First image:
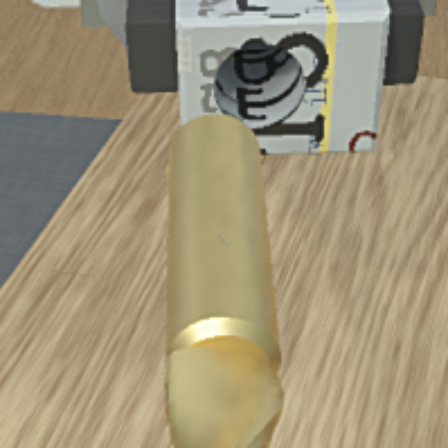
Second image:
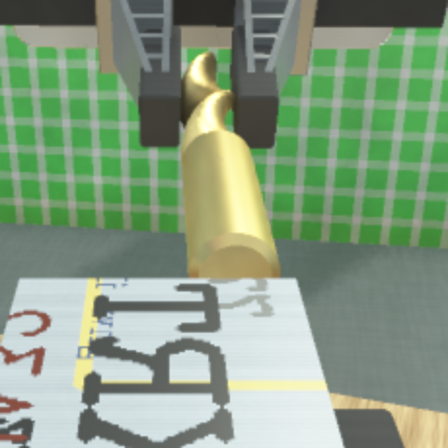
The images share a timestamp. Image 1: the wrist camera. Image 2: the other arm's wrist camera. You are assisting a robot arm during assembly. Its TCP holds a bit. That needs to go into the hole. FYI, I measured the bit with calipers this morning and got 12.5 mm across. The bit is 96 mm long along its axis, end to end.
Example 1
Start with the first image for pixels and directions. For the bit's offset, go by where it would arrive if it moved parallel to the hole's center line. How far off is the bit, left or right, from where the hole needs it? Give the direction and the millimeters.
7 mm left
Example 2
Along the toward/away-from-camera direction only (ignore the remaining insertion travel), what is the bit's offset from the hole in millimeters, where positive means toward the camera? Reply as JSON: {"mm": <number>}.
{"mm": 1}
